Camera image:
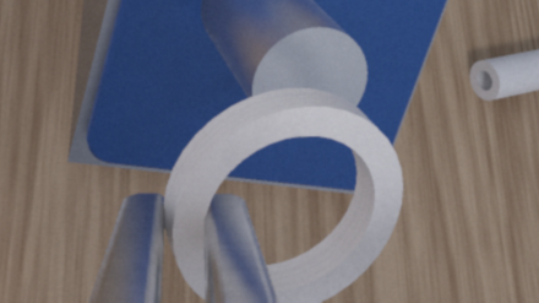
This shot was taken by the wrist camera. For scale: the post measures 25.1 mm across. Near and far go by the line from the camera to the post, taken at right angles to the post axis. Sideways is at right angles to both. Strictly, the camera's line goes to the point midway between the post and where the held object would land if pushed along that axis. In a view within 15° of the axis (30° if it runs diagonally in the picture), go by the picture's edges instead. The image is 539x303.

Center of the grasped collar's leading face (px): [276, 192]
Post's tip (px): [310, 83]
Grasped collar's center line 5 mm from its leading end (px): [288, 211]
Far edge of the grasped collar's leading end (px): [328, 263]
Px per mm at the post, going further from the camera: 4.1
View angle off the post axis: 34.8°
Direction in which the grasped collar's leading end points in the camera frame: [-0.25, -0.33, 0.91]
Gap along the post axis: 36.5 mm
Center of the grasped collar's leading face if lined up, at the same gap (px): [391, 184]
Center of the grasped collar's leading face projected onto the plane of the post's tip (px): [217, 87]

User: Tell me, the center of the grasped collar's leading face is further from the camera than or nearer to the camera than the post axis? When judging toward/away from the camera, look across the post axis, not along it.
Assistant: Nearer

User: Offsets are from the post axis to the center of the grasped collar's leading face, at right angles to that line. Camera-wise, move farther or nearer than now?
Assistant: Farther

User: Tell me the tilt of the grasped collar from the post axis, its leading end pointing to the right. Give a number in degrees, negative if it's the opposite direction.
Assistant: -1.8

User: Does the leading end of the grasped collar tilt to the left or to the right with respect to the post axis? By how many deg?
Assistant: 1.8° left

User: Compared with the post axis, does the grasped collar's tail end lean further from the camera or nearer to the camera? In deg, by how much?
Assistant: 1.6° further
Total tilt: 2.4°
